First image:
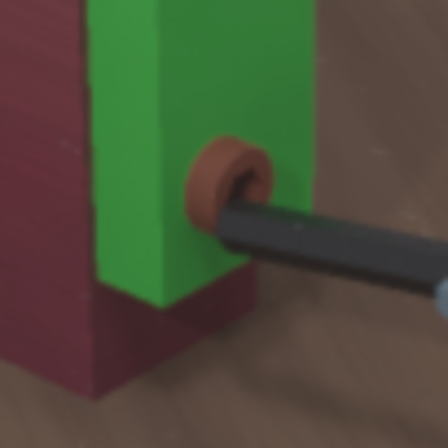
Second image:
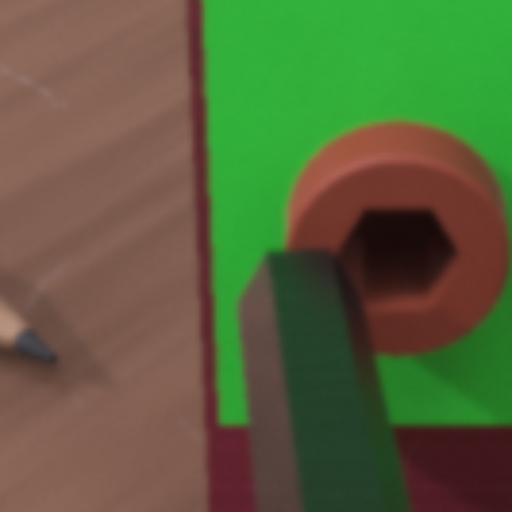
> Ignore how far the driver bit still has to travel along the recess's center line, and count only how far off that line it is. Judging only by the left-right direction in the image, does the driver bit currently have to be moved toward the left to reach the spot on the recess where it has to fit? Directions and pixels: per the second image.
No
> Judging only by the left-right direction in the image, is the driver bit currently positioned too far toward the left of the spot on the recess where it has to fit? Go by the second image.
Yes
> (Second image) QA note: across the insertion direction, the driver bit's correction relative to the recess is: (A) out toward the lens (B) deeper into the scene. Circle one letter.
A
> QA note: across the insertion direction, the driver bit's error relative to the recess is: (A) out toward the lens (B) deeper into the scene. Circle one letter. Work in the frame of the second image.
B
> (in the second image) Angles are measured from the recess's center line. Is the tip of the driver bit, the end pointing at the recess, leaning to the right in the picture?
No
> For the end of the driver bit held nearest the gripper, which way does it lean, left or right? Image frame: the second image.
right
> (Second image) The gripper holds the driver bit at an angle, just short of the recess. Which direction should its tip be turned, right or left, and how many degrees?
Right, 4 degrees
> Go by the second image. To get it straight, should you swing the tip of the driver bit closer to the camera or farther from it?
closer
